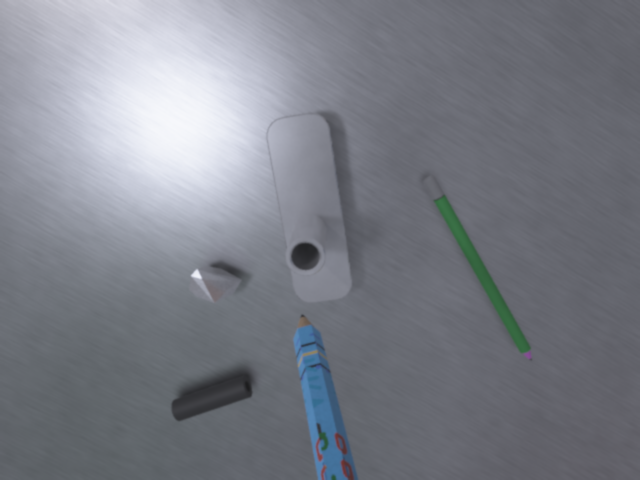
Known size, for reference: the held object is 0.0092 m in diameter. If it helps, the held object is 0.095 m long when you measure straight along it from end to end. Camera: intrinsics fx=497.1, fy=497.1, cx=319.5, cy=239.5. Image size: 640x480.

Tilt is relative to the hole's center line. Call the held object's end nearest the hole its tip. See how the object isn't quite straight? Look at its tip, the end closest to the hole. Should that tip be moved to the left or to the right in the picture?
Right

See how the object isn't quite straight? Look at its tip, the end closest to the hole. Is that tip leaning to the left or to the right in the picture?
Left

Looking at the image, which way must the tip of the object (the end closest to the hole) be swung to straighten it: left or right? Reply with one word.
right

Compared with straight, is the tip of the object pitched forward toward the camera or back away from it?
The tip is pitched forward toward the camera.

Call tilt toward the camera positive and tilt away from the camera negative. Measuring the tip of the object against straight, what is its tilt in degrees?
+11°

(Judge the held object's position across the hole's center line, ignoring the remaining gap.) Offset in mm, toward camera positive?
-3.3 mm

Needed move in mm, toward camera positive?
3.3 mm

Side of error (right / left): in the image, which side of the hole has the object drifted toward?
Right

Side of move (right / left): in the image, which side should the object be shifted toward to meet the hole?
Left

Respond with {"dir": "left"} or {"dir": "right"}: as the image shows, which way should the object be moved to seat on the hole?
{"dir": "left"}
